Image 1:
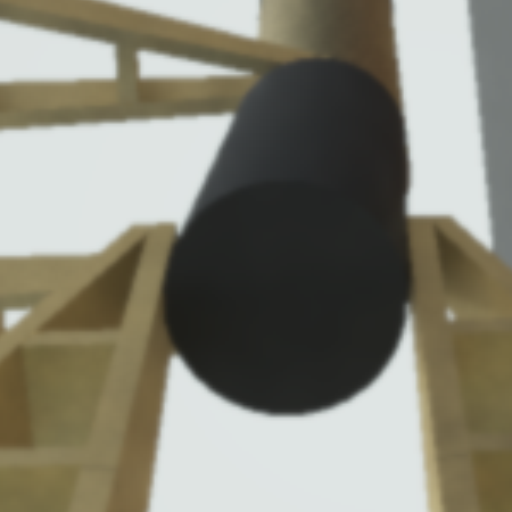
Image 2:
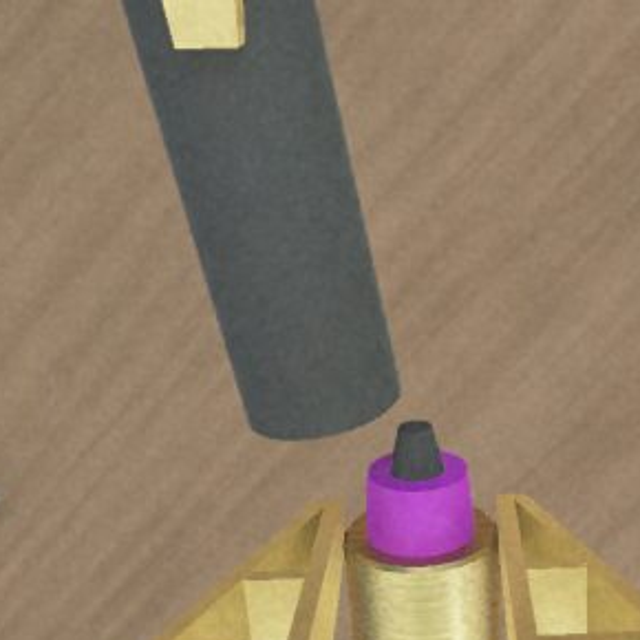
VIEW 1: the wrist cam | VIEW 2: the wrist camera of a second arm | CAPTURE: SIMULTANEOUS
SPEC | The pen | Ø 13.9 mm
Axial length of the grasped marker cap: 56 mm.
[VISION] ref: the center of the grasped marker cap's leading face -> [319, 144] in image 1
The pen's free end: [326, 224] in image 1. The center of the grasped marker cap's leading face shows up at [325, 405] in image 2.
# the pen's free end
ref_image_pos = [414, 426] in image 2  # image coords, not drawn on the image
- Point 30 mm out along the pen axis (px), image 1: [326, 348]
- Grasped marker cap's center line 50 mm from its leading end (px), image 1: [290, 278]
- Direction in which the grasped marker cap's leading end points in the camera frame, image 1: [0.00, -0.28, 0.96]
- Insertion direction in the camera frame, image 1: [-0.04, -0.42, 0.91]
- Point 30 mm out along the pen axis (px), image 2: [400, 172]
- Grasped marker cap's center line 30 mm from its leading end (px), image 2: [258, 150]
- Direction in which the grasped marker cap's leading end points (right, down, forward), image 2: [0.17, 0.84, 0.52]
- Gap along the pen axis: 3 mm
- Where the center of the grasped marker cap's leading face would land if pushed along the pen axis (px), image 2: [327, 431]
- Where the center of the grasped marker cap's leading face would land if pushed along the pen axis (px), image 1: [319, 133]
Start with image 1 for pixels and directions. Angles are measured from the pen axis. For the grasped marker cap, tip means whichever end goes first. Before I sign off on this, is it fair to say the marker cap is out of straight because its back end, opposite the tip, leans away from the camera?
No
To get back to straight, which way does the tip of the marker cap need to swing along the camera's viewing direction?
Toward the camera
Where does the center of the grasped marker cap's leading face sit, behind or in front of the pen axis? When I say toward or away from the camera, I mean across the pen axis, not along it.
In front
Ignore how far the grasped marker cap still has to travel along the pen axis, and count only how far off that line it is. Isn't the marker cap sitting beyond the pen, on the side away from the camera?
No
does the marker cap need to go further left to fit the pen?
no
